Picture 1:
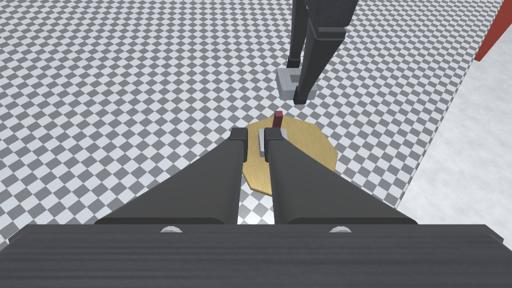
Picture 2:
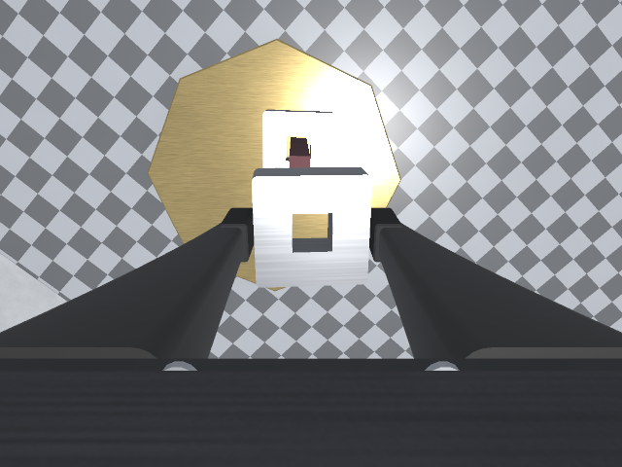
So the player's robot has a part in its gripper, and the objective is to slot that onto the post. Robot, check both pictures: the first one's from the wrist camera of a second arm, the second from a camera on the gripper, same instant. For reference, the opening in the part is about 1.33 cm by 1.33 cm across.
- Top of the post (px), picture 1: [279, 113]
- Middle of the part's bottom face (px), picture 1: [294, 88]
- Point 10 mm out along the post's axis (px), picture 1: [280, 107]
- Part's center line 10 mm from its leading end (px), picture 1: [296, 81]
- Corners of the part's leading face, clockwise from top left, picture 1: [275, 77], [307, 77], [314, 100], [280, 100]
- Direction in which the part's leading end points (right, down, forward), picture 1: [-0.07, 0.63, 0.77]
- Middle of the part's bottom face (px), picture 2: [309, 220]
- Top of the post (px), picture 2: [299, 166]
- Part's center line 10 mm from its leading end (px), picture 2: [311, 229]
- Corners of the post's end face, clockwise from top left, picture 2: [289, 155], [310, 156], [309, 177], [288, 176]
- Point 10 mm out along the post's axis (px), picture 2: [299, 171]
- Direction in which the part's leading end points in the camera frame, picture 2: [-0.08, -0.33, 0.94]
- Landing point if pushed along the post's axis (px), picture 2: [306, 195]
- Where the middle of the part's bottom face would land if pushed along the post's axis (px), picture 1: [289, 111]
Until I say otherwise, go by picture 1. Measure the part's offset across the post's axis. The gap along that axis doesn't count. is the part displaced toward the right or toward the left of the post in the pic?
toward the right
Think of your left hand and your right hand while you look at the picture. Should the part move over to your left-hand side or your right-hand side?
It should move over to the left-hand side.
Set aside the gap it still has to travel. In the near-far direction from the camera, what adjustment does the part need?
Move it nearer the camera.
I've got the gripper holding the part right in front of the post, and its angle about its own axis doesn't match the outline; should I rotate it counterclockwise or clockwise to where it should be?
Rotate it 2° clockwise.
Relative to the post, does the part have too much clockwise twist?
No.
